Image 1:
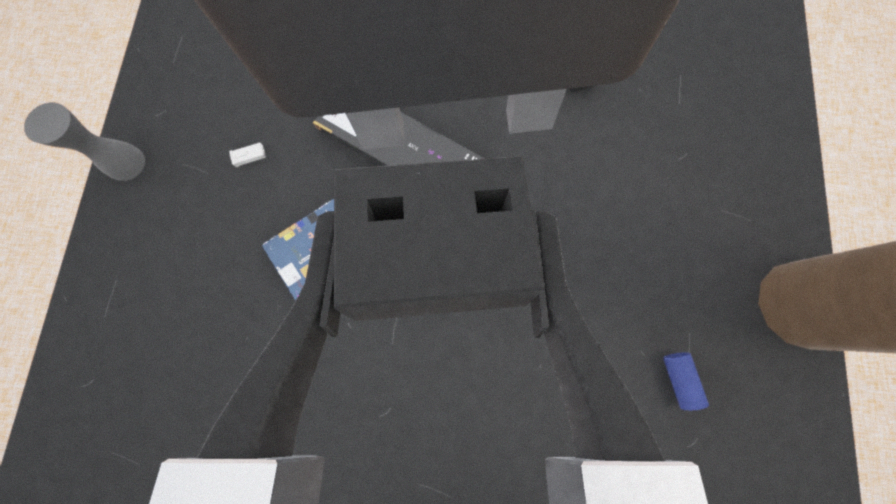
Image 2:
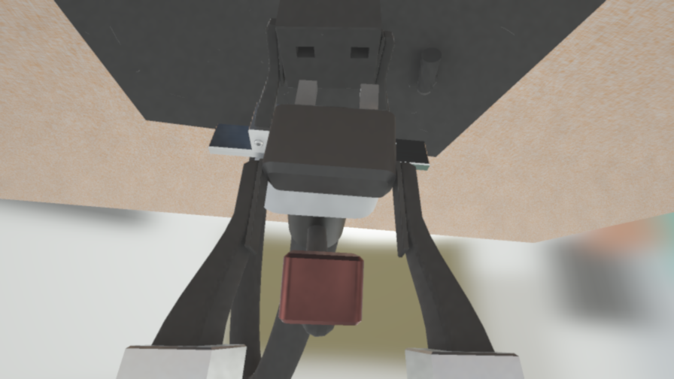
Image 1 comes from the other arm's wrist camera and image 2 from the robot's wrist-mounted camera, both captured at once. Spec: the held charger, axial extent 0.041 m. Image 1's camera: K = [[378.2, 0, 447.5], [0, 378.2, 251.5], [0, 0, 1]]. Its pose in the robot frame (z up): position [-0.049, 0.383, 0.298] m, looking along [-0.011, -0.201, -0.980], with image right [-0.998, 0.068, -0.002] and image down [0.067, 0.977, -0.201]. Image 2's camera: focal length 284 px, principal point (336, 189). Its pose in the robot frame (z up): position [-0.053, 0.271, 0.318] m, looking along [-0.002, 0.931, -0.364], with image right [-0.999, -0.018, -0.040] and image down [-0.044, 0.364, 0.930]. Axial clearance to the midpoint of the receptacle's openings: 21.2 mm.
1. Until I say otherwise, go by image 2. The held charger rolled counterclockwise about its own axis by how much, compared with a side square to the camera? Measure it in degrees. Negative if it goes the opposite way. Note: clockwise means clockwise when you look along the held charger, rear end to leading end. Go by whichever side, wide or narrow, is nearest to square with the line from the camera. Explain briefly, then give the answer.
Across its leading end, its midline runs from (300, 83) to (378, 88)
Square to the camera, that would run from (299, 80) to (377, 90)
So it's rolled about 5° counterclockwise
Final answer: 5

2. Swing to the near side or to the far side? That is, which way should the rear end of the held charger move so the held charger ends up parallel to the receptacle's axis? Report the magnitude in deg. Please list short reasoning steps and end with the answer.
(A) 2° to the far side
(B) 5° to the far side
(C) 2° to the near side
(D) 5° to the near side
Leading end at (338, 85)
30 mm back along its center line: (331, 155)
If it were straight, that would be at (337, 154)
The difference has a component of 2.0 px to the far side
At about 1.8 px/mm, that's 2.0 / 1.8 = 1.1 mm
Its rear end leans asin(1.1 / 30) = 2° that way, so its leading end points to the near side
Final answer: C

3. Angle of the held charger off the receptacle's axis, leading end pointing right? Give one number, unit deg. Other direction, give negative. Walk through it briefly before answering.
Leading end at (338, 85)
30 mm back along its center line: (331, 155)
If it were straight, that would be at (337, 154)
The difference has a component of 6.3 px left
At about 3.17 px/mm, that's 6.3 / 3.17 = 2.0 mm
Its rear end leans asin(2.0 / 30) = 4° that way, so its leading end points right
Final answer: 4

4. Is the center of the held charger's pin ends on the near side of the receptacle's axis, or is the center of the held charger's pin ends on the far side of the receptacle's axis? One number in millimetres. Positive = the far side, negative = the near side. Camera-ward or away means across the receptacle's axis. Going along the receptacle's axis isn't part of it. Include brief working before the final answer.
Image 2: leading end at (338, 85), receptacle at (332, 52)
Image 1: leading end at (455, 129), receptacle at (439, 204)
Let g be the gap along the axis, d the offset away from image 2's camera, and s the offset to the right in image 2
s ≈ 2.8 mm
In image 2 it looks 10.7 mm out along the axis: 0.6 g + 0.8 d - 0.01 s = 10.7
In image 1 it looks 11.3 mm out along the axis: 0.42 g - 0.91 d + 0.03 s = 11.3
Solving: g = 21.2 mm, d = -2.5 mm
Final answer: -2.5

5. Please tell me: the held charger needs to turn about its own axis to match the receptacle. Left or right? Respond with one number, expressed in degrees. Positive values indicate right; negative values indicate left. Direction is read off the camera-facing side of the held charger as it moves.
0

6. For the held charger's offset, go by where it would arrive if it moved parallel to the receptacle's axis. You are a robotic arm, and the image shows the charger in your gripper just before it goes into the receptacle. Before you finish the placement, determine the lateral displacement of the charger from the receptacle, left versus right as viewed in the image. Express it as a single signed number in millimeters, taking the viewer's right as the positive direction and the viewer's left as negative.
+2.8 mm

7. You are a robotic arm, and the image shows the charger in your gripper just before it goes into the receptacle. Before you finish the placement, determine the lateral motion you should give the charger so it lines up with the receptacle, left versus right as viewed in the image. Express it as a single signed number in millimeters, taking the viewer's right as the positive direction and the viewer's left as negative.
-2.8 mm
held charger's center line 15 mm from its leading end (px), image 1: (451, 53)
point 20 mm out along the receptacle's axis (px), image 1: (438, 149)
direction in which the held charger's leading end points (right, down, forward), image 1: [0.05, 0.27, 0.96]
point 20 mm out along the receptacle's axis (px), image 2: (331, 88)
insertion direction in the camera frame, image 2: [0.02, -0.89, 0.46]
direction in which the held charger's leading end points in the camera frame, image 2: [0.09, -0.90, 0.43]
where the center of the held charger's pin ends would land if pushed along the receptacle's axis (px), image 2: (339, 47)
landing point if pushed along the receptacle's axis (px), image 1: (452, 193)
